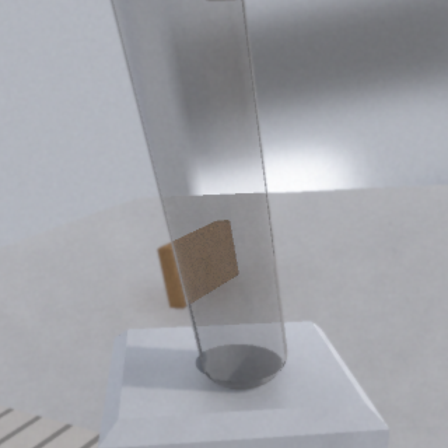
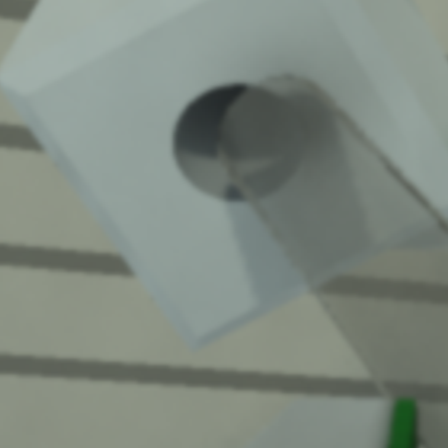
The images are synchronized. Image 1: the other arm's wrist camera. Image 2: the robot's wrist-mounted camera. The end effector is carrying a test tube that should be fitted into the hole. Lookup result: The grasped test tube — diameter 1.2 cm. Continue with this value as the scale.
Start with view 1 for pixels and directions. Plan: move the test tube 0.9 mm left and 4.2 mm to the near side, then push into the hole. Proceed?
No. That move goes the wrong way. Tilt the test tube's tail end 8° right and 20° to the far side, pivoting on its leading end. Shift the test tube 0.9 mm left and 4.2 mm to the far side. Then push it straight in.
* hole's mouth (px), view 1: x=238, y=361
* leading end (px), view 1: x=245, y=360
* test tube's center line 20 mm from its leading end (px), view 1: x=222, y=241
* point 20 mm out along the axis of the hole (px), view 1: x=239, y=227
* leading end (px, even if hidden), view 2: x=274, y=129
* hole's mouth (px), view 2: x=239, y=143
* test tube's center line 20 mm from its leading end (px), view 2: x=352, y=222
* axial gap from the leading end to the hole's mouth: 2.1 mm
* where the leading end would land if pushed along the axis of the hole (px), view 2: x=275, y=120
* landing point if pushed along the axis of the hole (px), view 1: x=245, y=374
